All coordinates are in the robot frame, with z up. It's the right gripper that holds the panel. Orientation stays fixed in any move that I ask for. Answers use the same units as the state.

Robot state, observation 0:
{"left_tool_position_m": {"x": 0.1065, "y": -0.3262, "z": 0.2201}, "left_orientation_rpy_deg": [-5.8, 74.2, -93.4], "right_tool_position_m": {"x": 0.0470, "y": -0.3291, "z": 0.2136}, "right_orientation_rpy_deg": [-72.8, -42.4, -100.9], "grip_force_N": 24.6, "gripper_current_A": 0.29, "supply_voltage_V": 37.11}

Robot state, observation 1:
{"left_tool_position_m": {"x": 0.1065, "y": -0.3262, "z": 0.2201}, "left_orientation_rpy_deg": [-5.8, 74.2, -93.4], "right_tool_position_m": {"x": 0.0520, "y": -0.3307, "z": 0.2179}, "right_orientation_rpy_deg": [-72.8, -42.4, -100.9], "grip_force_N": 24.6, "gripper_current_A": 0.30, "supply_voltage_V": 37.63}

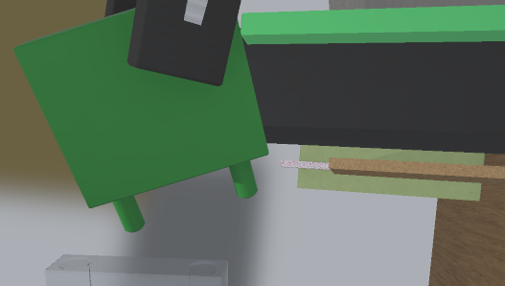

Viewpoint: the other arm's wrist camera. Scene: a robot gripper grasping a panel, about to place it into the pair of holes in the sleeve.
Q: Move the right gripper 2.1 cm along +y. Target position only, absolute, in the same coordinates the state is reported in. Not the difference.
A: {"x": 0.0520, "y": -0.3097, "z": 0.2179}
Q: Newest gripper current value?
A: 0.30 A
